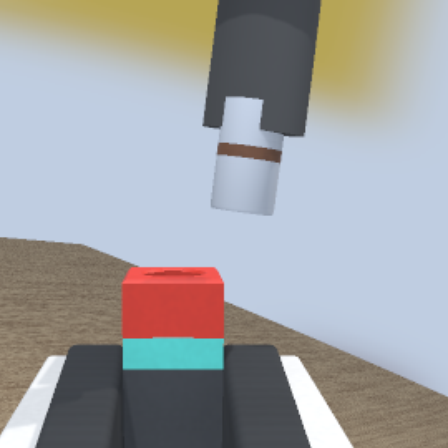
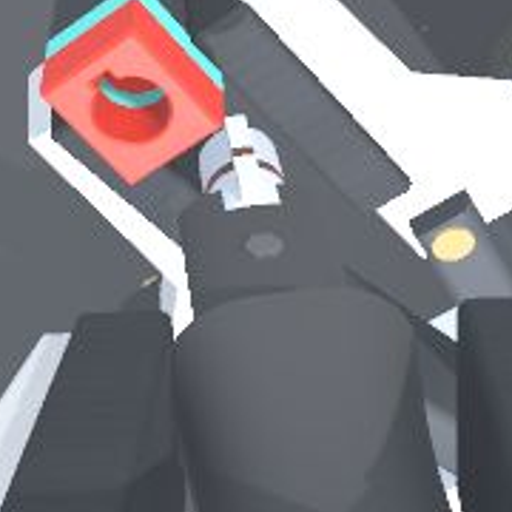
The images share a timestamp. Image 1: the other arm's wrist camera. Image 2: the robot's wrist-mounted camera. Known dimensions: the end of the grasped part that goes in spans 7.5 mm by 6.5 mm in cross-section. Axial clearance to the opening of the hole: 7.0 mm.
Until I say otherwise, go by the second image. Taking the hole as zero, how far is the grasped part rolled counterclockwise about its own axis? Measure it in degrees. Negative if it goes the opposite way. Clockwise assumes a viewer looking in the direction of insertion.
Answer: -33.4
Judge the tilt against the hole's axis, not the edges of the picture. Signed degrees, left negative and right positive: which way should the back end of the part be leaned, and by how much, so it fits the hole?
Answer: -5.4°
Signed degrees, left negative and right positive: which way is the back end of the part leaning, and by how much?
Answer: +5.4°
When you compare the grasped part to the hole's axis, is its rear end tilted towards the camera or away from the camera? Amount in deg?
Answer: 4.2 deg towards
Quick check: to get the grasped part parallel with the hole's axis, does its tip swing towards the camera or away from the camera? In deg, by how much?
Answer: 4.2 deg towards
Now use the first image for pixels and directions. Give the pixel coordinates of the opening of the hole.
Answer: x=173, y=272
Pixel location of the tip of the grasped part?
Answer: x=241, y=211
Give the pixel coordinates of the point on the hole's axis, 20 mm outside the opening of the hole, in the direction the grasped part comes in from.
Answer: x=173, y=89
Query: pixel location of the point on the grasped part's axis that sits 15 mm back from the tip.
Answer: x=260, y=66
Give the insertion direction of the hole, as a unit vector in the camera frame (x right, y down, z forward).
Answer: [0.00, 0.96, 0.29]
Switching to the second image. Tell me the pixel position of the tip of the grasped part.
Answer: x=237, y=159
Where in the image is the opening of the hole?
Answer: x=131, y=111
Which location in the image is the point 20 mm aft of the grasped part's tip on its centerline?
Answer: x=271, y=302
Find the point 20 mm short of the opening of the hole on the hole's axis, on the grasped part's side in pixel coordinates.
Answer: x=121, y=256
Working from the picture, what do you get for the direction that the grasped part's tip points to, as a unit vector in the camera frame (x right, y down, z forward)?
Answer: [-0.17, -0.65, 0.75]
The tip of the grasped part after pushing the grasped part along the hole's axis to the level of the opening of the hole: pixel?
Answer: x=235, y=113
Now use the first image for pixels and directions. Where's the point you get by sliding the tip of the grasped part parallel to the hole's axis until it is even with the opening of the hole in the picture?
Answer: x=240, y=279
